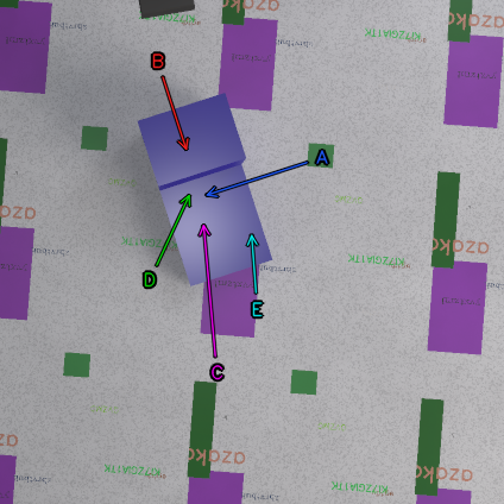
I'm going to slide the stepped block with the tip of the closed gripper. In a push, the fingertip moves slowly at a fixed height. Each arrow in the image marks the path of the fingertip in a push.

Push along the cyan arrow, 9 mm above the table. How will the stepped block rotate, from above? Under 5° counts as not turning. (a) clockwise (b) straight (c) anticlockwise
c
